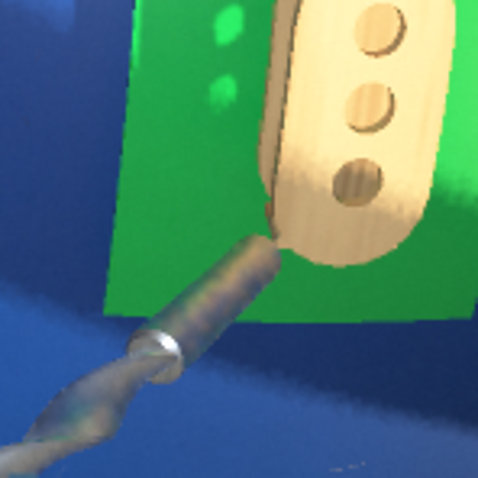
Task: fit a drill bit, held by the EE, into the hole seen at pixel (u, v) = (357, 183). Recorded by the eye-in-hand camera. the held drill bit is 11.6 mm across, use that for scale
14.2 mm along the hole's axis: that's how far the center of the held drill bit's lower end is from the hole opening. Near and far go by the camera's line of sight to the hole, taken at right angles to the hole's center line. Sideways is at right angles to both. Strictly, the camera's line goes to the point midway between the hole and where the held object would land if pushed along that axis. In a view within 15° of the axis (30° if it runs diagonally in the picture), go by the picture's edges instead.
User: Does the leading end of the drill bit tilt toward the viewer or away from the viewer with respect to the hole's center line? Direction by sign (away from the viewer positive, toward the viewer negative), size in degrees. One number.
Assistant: +15
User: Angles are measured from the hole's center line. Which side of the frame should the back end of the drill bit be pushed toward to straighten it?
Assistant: Right
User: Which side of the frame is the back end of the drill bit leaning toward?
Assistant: Left
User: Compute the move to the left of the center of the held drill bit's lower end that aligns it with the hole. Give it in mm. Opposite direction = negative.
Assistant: -26
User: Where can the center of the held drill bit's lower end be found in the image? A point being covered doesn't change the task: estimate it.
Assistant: [258, 256]
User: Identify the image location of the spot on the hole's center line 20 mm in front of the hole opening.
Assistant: [378, 218]
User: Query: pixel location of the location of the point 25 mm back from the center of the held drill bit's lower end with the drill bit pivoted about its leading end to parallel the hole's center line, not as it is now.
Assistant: [273, 315]
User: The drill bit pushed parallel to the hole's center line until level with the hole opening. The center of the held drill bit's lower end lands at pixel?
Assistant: [251, 228]
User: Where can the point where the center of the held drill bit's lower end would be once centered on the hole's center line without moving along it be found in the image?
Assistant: [372, 207]
